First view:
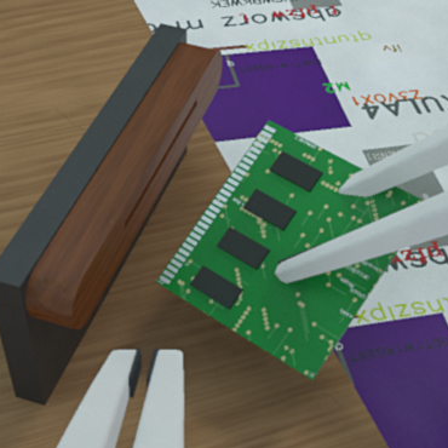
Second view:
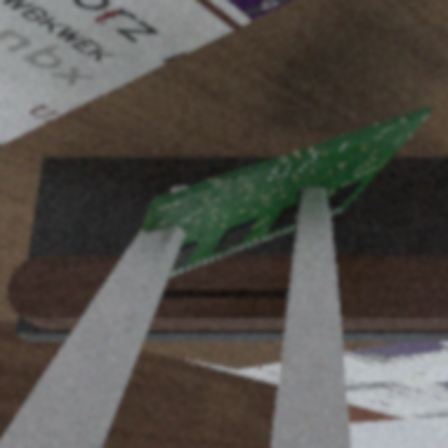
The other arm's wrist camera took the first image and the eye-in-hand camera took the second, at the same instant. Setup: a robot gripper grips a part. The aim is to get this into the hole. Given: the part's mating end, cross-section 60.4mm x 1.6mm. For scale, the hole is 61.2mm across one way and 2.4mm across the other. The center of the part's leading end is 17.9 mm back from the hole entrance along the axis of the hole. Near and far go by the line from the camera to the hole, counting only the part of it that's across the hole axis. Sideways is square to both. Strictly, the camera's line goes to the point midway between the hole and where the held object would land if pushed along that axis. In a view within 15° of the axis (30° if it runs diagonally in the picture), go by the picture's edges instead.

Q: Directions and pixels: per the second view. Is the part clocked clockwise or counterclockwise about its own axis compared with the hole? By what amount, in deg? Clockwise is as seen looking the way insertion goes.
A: Counterclockwise, 27°
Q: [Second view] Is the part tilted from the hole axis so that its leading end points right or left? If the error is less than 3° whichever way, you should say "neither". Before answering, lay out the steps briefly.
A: Leading end at [238, 247]
50 mm back along its center line: [295, 164]
If it were straight, that would be at [209, 163]
The difference has a component of 79.8 px right
At about 5.19 px/mm, that's 79.8 / 5.19 = 15.4 mm
Its back end leans asin(15.4 / 50) = 18° that way, so its leading end points left
Answer: Left
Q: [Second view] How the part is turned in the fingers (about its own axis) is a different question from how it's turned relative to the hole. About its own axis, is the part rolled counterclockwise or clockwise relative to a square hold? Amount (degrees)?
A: Counterclockwise, 28°
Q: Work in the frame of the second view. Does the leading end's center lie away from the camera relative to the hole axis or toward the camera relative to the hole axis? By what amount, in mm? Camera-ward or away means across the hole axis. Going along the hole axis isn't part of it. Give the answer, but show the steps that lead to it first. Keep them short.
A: The second view: leading end at [238, 247], hole at [223, 293]
The first view: leading end at [213, 200], hole at [163, 159]
Let g be the gap along the axis, d the offset away from the second view's camera, and s the offset to the right in the second view
s ≈ 7.4 mm
In the second view it looks 8.6 mm out along the axis: 0.3 g + 0.95 d - 0.05 s = 8.6
In the first view it looks 17.3 mm out along the axis: 0.96 g + 0.26 d - 0.12 s = 17.3
Solving: g = 17.9 mm, d = 3.8 mm
Answer: Away, 3.8 mm
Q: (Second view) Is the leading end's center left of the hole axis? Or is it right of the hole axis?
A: Right
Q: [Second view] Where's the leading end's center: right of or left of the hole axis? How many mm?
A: Right, 7.4 mm
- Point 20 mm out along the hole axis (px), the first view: [226, 175]
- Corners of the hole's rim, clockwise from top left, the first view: [196, 99], [196, 105], [125, 228], [124, 222]
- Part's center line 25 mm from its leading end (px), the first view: [280, 239]
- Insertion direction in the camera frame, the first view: [-0.95, -0.26, 0.16]
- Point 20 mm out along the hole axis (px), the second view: [213, 270]
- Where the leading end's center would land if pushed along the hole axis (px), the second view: [245, 269]
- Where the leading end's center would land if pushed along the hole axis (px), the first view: [157, 186]
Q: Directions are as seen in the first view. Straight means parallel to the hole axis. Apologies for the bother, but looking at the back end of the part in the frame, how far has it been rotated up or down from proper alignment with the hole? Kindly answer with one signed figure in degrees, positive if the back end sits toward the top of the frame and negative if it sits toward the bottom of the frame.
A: -14°
